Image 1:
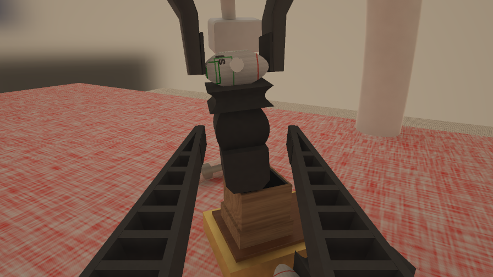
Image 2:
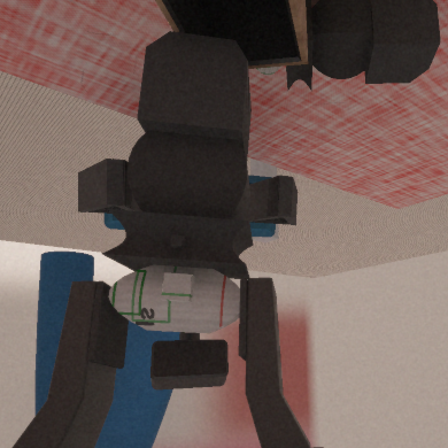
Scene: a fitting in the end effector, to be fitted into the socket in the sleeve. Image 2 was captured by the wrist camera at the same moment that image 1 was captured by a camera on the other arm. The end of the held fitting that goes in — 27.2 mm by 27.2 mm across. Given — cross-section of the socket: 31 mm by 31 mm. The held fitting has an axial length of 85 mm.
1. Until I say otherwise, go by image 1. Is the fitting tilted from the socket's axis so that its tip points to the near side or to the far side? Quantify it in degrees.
3° to the far side

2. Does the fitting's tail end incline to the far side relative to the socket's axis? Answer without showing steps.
no

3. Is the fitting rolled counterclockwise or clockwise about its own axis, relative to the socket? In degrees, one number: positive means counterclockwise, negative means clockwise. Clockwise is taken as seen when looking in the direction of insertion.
-12

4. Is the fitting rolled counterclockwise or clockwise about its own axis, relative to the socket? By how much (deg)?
12° clockwise

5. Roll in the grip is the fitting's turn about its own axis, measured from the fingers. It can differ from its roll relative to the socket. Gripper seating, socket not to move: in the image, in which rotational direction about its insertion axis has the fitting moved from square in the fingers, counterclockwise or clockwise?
Clockwise

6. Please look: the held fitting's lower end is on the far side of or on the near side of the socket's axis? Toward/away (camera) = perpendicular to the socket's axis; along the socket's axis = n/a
near side

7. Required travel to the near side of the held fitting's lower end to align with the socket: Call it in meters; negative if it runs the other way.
-0.012

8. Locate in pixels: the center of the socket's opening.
(256, 177)

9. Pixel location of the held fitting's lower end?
(245, 184)

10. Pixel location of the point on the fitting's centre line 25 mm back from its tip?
(242, 150)

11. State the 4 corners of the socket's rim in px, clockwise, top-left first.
(228, 171), (266, 164), (286, 183), (244, 192)

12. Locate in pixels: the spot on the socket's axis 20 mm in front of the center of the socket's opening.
(256, 151)

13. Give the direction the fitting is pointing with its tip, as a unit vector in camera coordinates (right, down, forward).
[0.07, 0.92, 0.38]

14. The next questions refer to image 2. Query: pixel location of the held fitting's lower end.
(207, 55)

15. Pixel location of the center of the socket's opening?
(237, 29)

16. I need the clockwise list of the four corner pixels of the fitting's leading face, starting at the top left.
(169, 31), (235, 40), (239, 77), (182, 69)

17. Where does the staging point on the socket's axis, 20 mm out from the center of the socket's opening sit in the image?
(237, 92)

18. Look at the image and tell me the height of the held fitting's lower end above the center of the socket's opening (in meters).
0.001

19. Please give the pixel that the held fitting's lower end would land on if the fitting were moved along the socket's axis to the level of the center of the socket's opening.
(207, 52)

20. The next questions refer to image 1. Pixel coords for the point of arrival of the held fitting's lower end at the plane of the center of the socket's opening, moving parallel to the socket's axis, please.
(245, 185)

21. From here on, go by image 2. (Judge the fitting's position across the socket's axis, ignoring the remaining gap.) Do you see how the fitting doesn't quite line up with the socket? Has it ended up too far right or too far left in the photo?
It's ended up too far left.
